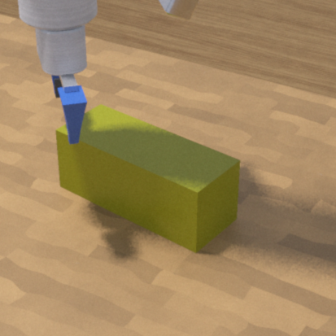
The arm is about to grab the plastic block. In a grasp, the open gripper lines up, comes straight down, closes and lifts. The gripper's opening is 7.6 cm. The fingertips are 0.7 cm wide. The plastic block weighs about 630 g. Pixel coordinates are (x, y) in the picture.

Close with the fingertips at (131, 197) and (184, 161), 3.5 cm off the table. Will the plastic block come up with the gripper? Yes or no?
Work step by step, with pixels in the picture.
Way in: clear.
The fingers overlap it by 3.0 cm from their tips.
Width at the pads: 6.4 cm
Once gripped, the pads press on it head-on.
Weight: about 630 g
Center of mass: (145, 174), 1.8 cm horizontally from the middle of where it's gripped
The pads can hold that.
Answer: Yes
